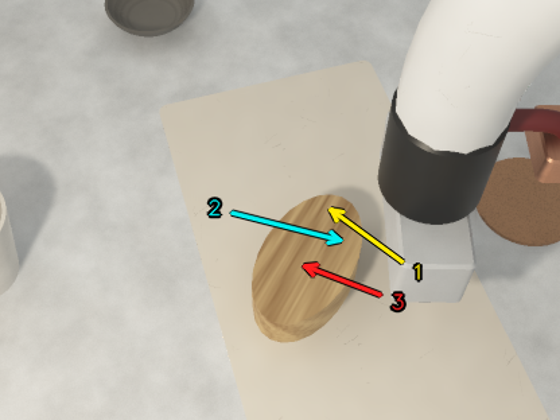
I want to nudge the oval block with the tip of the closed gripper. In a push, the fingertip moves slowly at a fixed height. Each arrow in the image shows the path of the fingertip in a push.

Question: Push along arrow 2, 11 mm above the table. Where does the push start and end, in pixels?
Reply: From (232, 212) to (340, 240)

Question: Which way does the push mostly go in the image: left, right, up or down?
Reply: right

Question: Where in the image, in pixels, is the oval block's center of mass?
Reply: (307, 266)

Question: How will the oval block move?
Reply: It slides, and turns clockwise by about 50° (seen from above).
